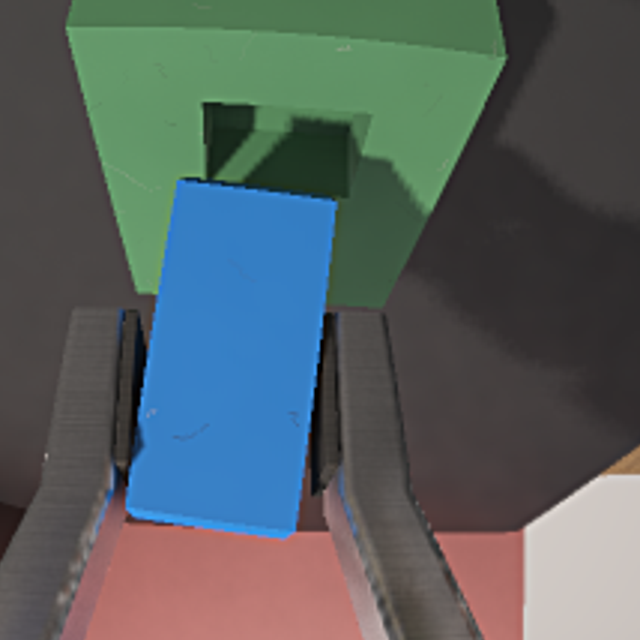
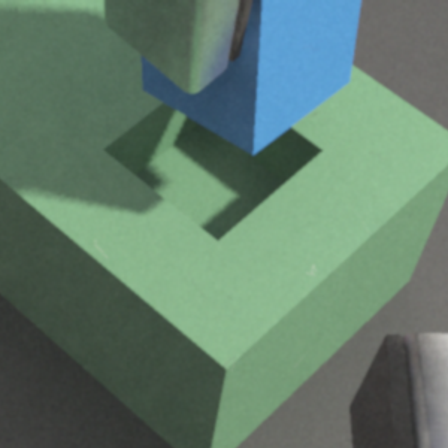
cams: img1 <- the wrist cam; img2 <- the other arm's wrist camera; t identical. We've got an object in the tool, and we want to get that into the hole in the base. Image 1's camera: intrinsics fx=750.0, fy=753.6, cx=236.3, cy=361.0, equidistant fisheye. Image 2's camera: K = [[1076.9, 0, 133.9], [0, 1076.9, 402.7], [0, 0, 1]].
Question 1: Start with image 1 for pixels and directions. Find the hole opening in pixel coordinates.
[282, 153]

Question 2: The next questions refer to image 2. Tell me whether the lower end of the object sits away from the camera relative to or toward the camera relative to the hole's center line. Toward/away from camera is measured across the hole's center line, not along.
Away

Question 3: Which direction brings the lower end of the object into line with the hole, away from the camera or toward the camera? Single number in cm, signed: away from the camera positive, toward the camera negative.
-0.2

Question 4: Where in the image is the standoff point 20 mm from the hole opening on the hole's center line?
[224, 57]

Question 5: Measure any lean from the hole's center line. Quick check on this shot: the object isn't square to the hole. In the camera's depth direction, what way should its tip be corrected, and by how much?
Away from the camera, 9°

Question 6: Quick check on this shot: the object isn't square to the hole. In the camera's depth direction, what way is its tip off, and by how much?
Toward the camera, 9°

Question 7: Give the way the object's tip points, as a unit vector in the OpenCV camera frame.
[0.04, 0.59, 0.81]

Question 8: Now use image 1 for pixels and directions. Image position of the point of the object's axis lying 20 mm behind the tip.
[237, 340]

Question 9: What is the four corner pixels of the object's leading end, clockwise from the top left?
[187, 176], [327, 195], [314, 238], [195, 222]

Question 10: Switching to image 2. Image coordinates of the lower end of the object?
[245, 92]

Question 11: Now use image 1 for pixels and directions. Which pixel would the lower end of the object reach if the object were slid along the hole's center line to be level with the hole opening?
[259, 145]

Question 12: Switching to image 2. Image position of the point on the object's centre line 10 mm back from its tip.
[248, 35]

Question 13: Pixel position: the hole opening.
[213, 150]

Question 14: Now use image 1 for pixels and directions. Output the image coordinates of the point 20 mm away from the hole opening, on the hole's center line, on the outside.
[277, 267]

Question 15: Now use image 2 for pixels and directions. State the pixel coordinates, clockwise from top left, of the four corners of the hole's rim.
[102, 149], [208, 66], [323, 150], [218, 241]

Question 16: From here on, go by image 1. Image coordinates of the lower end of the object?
[256, 209]

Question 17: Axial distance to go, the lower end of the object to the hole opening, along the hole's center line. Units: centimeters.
1.2 cm

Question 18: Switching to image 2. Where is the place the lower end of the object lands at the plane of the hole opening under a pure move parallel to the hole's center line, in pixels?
[237, 144]

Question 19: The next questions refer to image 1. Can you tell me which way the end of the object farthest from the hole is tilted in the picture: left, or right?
Left

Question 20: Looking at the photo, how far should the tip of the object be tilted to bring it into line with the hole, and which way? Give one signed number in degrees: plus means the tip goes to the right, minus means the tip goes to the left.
-5°

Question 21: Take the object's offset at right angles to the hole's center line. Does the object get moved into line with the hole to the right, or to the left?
right

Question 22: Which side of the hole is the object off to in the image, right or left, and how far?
Left, 4 mm
